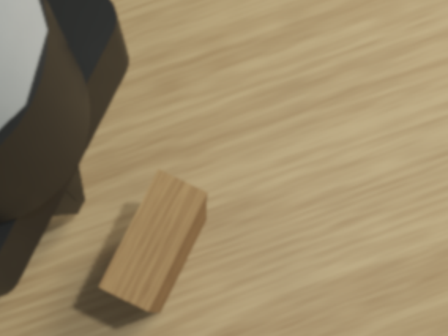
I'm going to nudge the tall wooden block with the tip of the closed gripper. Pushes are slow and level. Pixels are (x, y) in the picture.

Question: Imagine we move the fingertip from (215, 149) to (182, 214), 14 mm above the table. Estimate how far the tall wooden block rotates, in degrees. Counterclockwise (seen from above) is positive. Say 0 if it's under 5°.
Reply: 0
